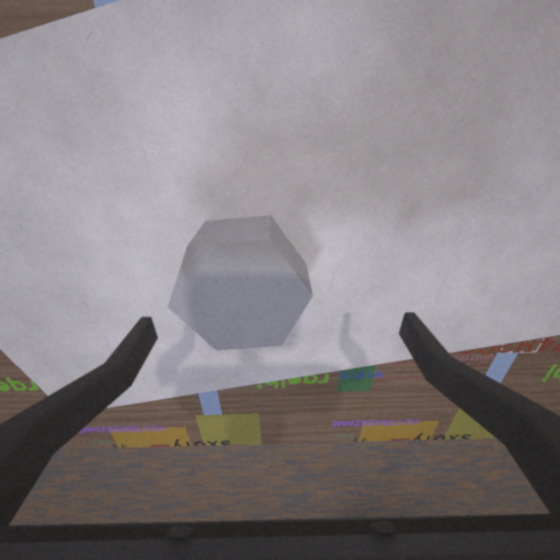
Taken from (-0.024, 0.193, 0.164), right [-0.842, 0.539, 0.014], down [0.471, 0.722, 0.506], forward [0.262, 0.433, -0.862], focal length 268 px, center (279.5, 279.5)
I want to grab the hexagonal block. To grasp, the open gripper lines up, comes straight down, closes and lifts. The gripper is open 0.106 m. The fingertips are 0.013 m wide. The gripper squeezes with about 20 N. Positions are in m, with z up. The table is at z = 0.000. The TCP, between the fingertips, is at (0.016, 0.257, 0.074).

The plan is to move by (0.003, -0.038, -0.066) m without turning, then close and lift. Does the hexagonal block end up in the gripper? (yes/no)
no

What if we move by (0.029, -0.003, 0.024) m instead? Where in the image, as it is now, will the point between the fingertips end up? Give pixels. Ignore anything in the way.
(211, 394)

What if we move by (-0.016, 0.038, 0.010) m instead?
(354, 381)

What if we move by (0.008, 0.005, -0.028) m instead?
(271, 303)

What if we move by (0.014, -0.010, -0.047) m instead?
(247, 271)

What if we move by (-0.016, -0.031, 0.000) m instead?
(270, 252)

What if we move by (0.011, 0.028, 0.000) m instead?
(291, 373)

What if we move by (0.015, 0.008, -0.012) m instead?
(262, 332)

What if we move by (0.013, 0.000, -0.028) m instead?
(257, 301)
